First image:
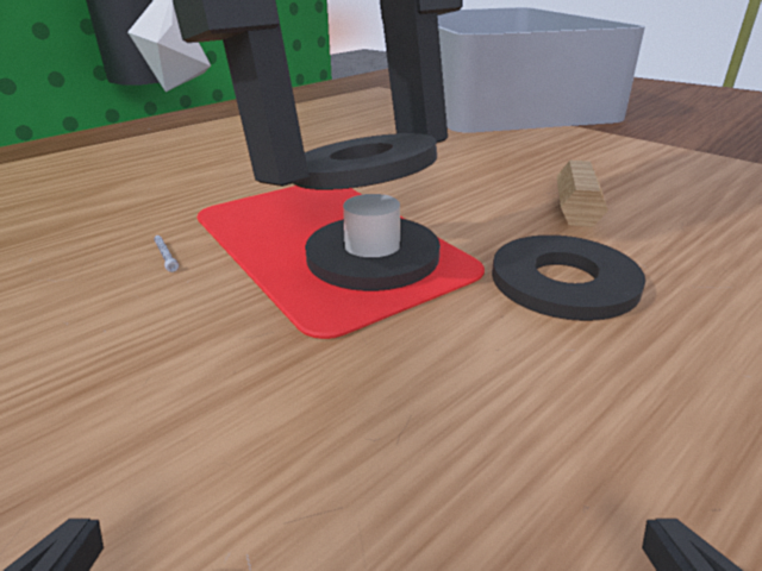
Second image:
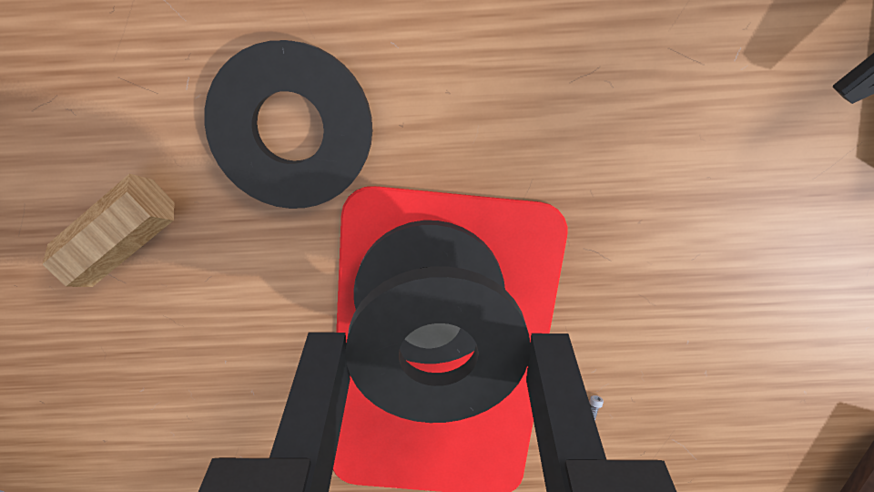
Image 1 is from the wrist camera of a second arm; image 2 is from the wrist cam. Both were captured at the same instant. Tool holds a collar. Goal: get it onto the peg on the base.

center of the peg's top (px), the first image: (371,204)
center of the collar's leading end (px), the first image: (363,167)
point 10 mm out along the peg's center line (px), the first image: (370,177)
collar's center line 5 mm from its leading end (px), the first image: (361,152)
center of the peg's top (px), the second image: (428,318)
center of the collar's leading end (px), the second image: (437,342)
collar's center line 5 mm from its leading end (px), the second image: (438,354)
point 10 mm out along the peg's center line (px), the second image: (428,334)
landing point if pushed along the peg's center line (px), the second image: (437,319)
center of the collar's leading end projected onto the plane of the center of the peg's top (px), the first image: (364,206)
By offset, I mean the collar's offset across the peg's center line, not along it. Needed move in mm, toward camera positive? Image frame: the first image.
-1.5 mm
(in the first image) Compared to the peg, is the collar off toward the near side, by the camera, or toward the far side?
Toward the near side, 1.5 mm.
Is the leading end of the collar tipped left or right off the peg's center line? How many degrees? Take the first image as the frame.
right, 8°
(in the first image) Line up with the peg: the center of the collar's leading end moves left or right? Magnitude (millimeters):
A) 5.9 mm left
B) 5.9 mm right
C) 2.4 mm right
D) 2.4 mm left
C
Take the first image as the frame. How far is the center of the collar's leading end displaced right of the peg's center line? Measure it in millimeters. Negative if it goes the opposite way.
-2.4
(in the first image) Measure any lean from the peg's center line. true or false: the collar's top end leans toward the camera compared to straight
false
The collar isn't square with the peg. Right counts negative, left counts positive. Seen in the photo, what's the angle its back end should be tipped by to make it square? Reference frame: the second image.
3°
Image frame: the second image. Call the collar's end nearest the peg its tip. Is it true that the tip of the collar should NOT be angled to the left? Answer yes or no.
yes
